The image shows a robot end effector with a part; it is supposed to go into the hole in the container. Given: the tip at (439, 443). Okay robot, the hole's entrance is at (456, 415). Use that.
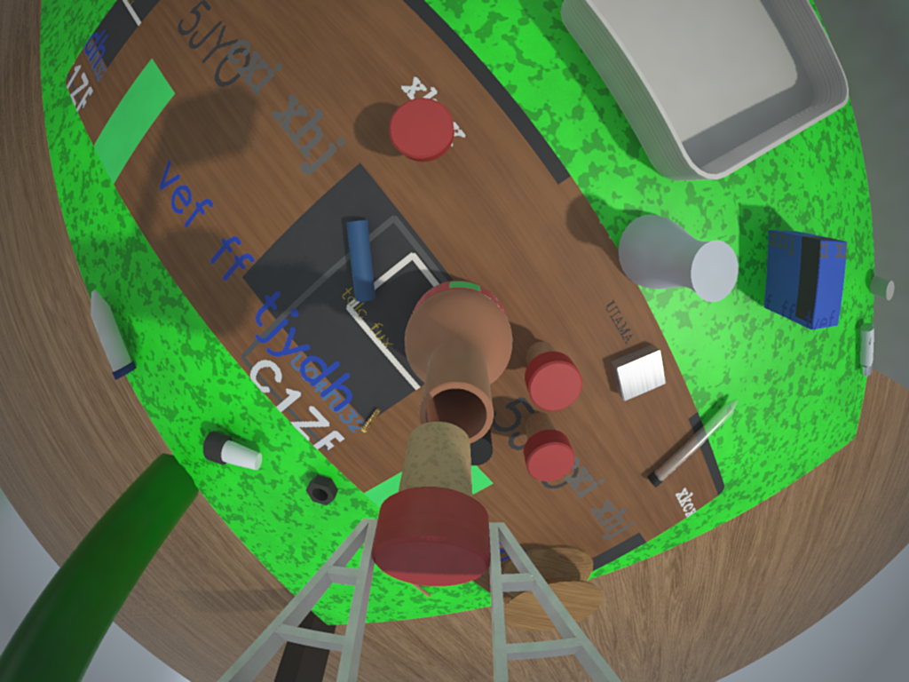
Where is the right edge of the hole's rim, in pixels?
(486, 417)

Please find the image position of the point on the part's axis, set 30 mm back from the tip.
(432, 531)

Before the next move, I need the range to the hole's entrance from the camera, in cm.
12.6 cm

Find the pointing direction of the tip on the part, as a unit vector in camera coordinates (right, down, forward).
[0.01, -0.53, 0.85]

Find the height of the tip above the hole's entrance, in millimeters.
15 mm

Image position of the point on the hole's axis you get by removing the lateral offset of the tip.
(455, 441)

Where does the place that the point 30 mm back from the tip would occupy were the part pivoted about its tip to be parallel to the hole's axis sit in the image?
(432, 516)

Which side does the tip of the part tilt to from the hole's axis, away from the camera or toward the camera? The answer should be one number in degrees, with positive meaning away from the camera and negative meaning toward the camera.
-12

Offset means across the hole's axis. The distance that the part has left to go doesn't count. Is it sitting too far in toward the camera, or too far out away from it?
Too far out away from it

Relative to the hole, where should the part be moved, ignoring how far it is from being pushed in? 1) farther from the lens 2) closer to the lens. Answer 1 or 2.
2
